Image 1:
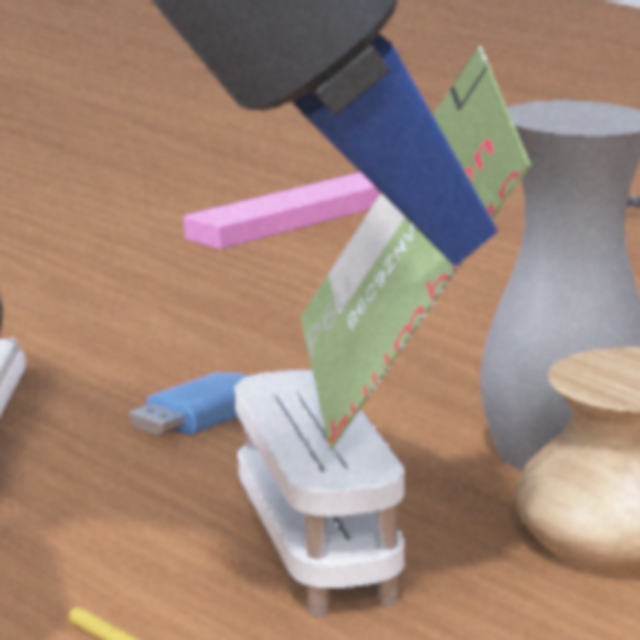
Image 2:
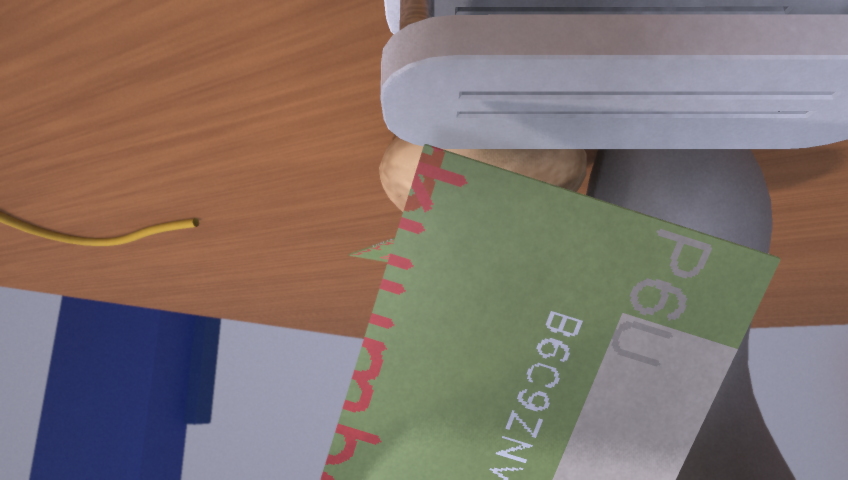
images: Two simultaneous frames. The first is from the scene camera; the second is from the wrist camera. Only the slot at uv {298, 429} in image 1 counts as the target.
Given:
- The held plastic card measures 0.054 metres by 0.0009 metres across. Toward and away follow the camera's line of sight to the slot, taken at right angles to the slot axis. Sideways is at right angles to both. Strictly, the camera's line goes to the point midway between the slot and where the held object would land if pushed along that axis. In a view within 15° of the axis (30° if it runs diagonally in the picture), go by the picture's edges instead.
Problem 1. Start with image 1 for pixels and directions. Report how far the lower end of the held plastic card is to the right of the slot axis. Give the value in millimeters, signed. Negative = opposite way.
4.4
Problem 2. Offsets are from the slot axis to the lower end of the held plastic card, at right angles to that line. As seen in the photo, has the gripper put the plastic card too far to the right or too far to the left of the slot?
It has put it too far to the right.
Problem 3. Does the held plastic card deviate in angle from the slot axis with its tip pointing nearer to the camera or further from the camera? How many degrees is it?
13 deg further
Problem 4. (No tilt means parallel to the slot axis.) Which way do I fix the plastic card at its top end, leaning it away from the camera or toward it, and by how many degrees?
Away from the camera, 13°
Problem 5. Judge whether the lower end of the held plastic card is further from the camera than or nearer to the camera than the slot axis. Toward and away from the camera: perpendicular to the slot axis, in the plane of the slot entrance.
nearer
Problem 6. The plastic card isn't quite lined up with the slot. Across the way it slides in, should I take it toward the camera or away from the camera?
away
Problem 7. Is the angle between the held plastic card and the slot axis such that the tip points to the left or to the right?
left
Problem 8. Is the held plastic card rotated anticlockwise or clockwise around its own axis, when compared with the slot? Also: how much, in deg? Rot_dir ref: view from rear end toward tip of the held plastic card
2 deg clockwise
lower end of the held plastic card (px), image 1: [315, 381]
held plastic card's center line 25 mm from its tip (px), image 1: [366, 305]
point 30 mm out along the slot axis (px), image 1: [294, 315]
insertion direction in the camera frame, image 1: [-0.06, 0.90, 0.42]
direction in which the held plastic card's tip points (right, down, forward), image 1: [-0.58, 0.69, 0.43]
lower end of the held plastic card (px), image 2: [603, 200]
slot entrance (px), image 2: [648, 95]
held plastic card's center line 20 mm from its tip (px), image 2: [554, 325]
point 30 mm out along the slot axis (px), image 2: [673, 300]
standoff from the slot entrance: 15.2 mm
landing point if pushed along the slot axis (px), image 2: [594, 105]
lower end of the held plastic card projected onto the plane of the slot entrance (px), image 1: [316, 438]
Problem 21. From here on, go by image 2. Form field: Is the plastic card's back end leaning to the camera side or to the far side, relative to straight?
The back end leans 20° to the far side.
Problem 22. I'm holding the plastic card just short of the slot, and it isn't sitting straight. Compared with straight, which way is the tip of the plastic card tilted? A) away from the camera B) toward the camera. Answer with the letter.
B
